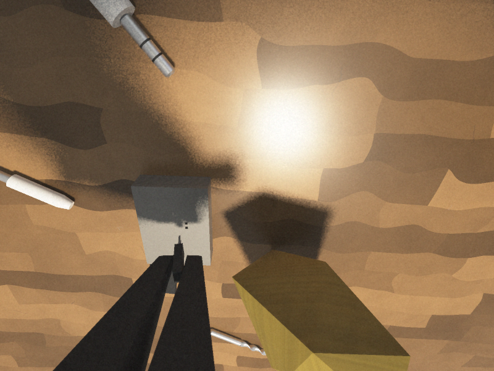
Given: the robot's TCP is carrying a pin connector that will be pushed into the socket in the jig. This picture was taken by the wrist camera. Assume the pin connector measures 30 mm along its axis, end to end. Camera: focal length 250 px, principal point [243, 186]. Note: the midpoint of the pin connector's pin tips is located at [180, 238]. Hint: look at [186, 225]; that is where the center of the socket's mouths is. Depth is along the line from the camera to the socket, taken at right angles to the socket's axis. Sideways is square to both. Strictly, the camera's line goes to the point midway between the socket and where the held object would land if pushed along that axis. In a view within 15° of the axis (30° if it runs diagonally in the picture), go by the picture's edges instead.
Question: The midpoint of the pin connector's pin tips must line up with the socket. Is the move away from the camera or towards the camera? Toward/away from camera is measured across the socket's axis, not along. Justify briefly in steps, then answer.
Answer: Tip at [180, 238], socket at [186, 225]
Gap along the axis ≈ 10.3 mm
Pushed straight in, it lands at [183, 227]
Its miss has a component of 2.5 px away from the camera
Scale that way ≈ 1.22 px/mm
Offset = 2.5 / 1.22 = 2.0 mm
=> towards
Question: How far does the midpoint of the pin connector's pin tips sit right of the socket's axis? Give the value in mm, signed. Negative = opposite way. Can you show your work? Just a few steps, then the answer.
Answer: Tip at [180, 238], socket at [186, 225]
Gap along the axis ≈ 10.3 mm
Pushed straight in, it lands at [183, 227]
Its miss has a component of 1.9 px left
Scale that way ≈ 1.58 px/mm
Offset = 1.9 / 1.58 = 1.2 mm
=> -1.2
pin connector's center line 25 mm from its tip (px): [178, 270]
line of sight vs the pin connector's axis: 41 degrees
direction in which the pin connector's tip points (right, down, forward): [-0.18, -0.49, 0.85]
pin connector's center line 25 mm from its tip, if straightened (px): [169, 270]
